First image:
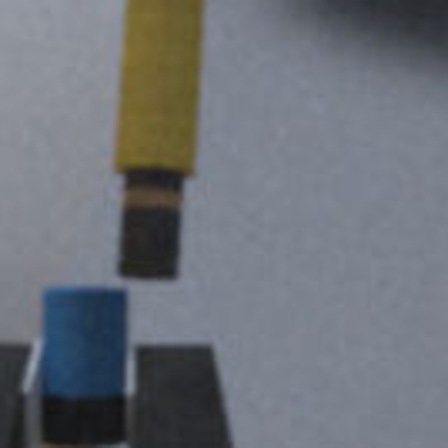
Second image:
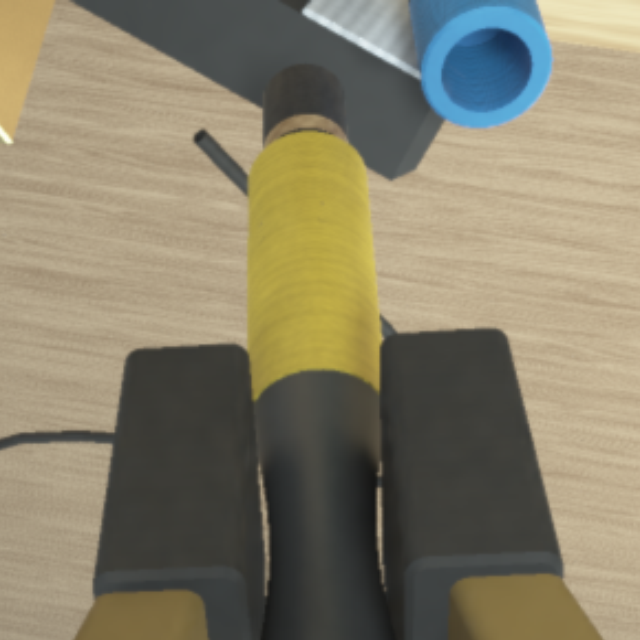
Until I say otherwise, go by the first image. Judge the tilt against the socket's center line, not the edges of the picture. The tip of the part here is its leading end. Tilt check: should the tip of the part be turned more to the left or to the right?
right
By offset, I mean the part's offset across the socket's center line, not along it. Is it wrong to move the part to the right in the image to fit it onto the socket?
Yes
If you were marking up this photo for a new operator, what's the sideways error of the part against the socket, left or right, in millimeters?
Right, 9.2 mm
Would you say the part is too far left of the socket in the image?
No
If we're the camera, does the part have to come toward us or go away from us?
away from us
